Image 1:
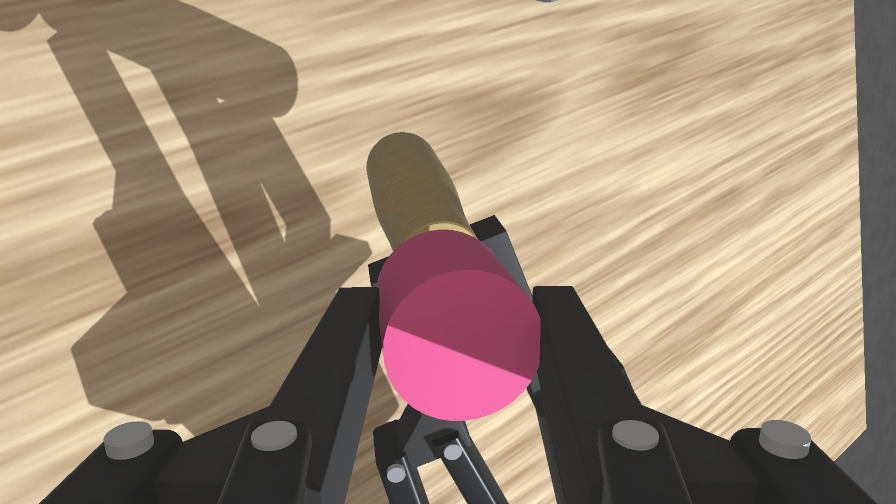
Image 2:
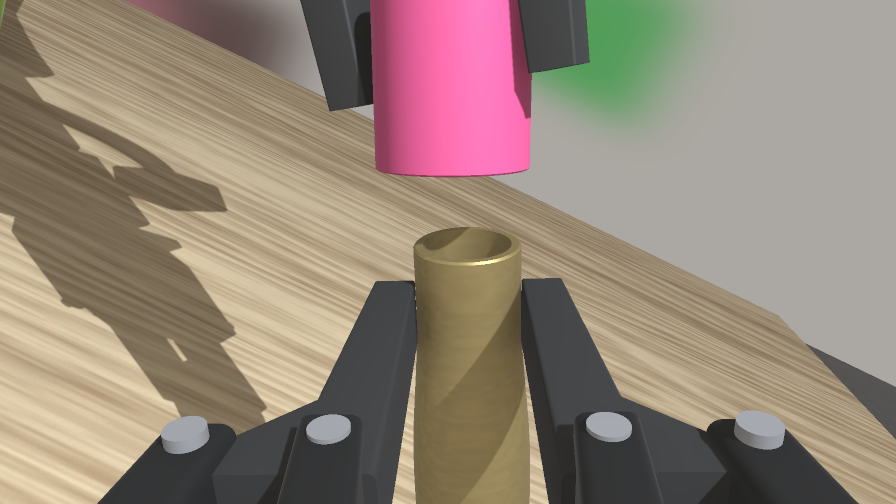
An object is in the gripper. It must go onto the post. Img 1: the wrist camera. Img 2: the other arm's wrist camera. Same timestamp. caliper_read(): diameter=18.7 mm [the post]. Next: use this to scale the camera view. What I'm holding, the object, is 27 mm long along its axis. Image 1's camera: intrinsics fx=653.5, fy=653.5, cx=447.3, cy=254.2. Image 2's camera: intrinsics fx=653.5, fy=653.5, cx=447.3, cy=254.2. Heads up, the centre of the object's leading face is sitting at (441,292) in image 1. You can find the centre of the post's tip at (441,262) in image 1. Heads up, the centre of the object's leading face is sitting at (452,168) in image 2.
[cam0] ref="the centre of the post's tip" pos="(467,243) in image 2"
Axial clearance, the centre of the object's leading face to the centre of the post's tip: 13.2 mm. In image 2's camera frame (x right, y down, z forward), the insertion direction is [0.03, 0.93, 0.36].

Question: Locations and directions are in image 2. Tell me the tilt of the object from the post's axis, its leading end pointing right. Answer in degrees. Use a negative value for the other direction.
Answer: -1

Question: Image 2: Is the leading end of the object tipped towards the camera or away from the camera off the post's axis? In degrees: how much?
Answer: towards, 7°

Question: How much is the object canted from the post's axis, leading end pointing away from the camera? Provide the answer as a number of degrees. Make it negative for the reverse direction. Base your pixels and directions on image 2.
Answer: -7
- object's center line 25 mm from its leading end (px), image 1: (462,343)
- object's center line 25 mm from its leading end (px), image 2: (451,7)
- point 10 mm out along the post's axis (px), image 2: (466,187)
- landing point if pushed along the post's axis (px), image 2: (454,243)
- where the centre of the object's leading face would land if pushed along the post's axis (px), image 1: (431,265)
